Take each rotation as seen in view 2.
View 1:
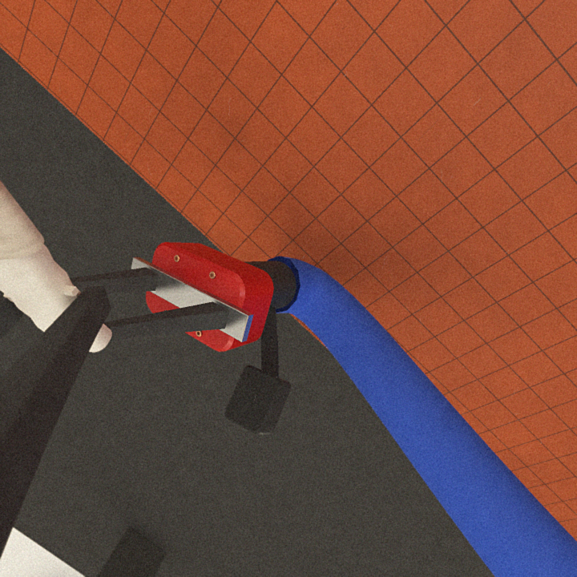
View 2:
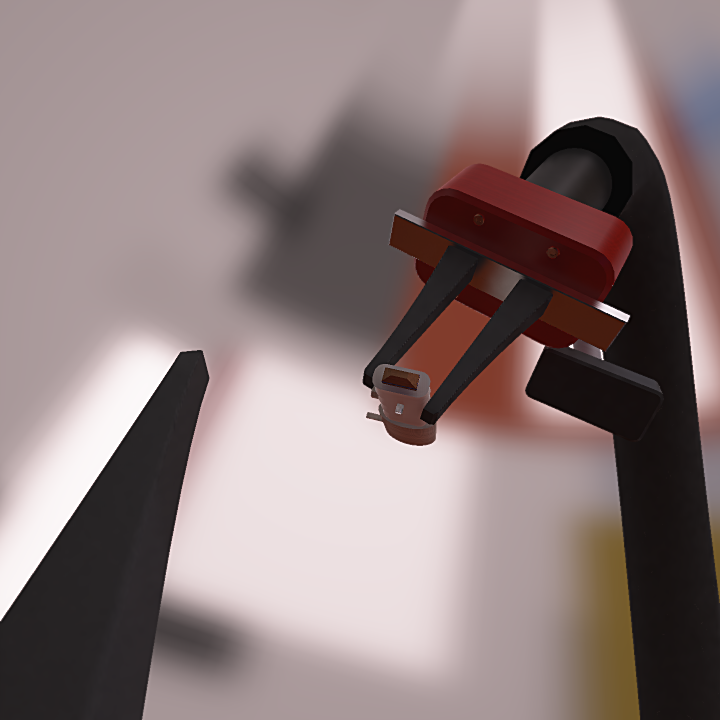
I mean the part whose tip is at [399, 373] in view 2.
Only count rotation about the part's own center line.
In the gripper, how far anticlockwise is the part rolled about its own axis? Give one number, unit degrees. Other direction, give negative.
18.3
